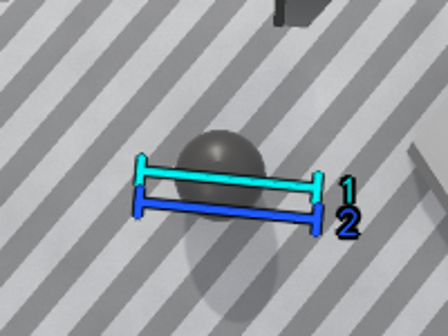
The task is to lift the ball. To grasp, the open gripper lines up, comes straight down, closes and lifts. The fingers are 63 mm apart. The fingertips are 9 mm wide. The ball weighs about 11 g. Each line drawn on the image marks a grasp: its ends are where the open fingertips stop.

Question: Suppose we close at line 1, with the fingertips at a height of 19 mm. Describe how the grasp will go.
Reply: It's held firmly, and lifts cleanly.
